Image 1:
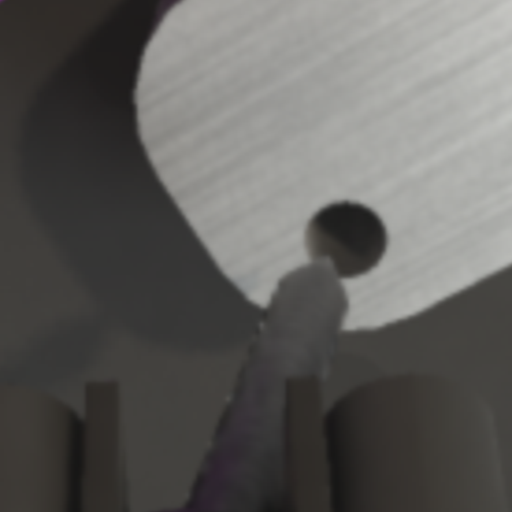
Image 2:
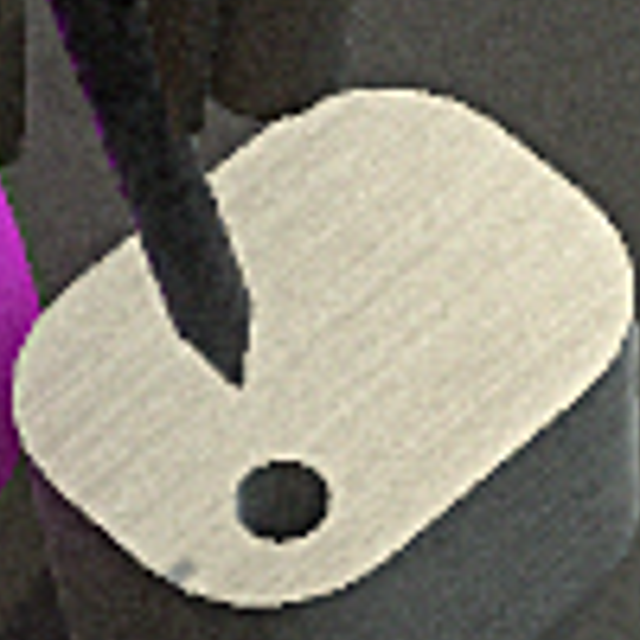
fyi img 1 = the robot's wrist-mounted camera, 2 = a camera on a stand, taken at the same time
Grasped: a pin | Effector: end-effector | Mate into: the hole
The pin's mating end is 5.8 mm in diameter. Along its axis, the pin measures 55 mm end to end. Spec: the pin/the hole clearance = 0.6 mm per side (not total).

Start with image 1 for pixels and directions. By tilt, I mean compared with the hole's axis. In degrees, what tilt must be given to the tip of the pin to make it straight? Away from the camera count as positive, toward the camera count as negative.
-3°

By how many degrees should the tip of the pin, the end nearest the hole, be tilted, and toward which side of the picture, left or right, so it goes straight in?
7° to the left

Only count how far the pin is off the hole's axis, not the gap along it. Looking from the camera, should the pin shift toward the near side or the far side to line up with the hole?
Far side

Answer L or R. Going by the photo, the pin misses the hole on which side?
L
